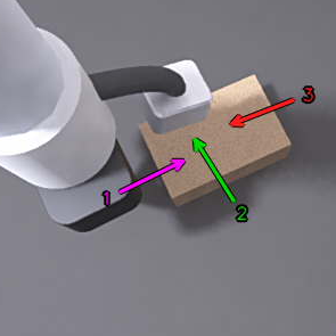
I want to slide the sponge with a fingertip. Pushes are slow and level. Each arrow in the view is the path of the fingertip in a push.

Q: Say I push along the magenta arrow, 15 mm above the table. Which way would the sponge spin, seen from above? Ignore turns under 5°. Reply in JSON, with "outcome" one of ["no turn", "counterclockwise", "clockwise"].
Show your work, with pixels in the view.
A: The push goes from [120, 191] to [182, 161].
In the view, it goes mostly right.
The center of mass is at [215, 141].
The push's line passes through the center of mass.
Pushing right, through the center of mass, slides it with almost no turn.
Answer: {"outcome": "no turn"}
